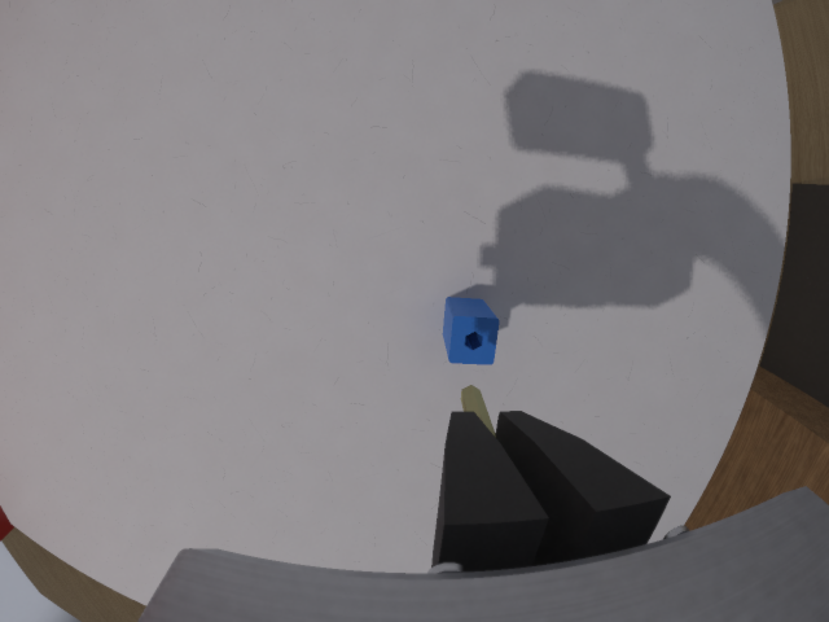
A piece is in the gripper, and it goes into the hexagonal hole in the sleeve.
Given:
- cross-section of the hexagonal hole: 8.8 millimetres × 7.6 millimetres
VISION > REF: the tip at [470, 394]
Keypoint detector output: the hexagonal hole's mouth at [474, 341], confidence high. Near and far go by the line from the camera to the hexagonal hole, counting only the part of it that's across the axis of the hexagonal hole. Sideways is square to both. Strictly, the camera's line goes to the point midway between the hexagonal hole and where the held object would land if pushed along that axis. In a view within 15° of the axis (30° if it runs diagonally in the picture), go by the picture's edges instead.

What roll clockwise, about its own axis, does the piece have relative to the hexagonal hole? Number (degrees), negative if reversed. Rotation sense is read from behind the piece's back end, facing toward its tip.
-1
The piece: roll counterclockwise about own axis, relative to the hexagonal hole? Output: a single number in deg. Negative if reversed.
1
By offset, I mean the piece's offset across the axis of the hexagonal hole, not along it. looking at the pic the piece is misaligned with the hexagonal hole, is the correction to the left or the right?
to the right
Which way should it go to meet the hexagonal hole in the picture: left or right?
Right
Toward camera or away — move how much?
2.5 mm toward the camera.
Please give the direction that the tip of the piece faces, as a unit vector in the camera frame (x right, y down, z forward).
[0.03, -0.23, 0.97]
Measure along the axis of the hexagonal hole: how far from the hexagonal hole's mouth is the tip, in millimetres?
40.1 mm
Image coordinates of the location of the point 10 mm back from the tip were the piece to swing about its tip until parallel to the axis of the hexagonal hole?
[474, 408]
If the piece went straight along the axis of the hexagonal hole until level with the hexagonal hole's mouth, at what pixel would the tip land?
[457, 353]
